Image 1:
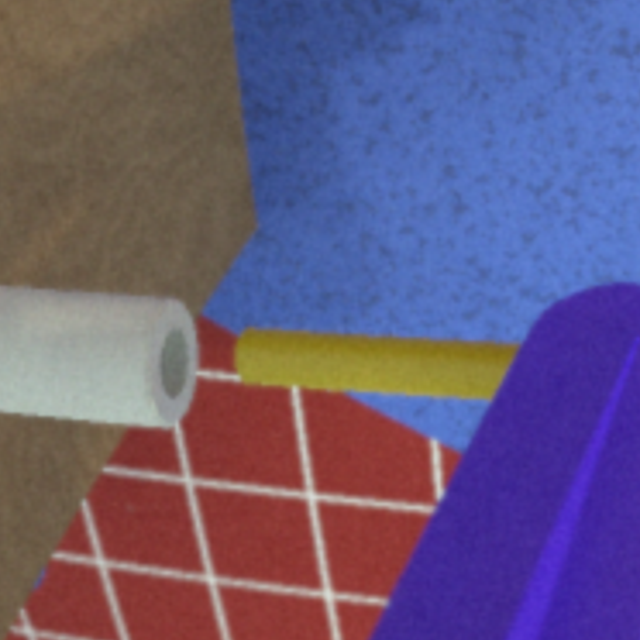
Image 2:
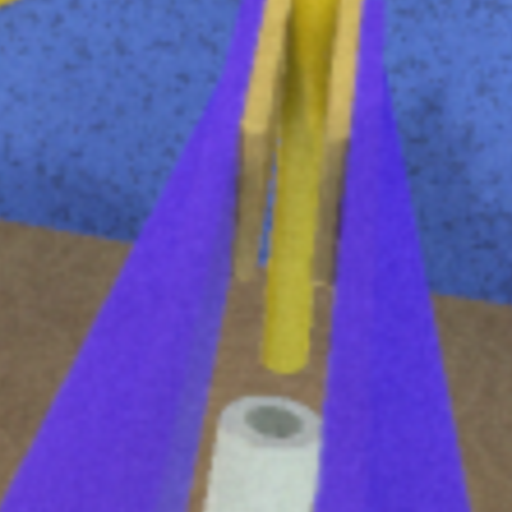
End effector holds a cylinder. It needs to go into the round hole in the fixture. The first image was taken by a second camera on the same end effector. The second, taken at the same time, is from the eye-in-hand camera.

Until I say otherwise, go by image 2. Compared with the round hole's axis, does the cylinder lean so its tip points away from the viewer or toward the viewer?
Away
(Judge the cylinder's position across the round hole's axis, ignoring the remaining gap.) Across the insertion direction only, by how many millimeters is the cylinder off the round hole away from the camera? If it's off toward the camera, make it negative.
+1.8 mm
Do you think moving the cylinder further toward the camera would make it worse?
No
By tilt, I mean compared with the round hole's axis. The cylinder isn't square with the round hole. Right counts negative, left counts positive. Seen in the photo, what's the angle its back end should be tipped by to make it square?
-4°
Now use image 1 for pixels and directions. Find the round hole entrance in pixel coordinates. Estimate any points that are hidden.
(174, 363)
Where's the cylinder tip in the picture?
(248, 355)
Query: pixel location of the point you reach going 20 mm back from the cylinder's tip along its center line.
(463, 369)
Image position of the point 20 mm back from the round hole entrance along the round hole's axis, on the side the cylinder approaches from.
(392, 378)
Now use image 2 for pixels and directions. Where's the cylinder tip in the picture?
(283, 359)
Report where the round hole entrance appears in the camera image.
(273, 421)
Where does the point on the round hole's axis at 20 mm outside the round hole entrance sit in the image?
(304, 249)
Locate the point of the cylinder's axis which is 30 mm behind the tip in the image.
(306, 98)
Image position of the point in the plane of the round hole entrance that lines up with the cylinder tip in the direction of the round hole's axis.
(273, 412)
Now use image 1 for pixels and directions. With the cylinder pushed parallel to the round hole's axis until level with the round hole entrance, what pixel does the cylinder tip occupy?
(181, 350)
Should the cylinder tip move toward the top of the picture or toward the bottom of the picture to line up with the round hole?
Down
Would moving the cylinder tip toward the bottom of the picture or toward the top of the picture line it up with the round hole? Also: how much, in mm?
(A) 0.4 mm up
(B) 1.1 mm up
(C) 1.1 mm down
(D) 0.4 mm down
C
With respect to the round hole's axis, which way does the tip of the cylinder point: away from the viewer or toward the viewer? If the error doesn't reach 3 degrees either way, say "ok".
Away
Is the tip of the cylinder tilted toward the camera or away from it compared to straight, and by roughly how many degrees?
Away from the camera, 7°
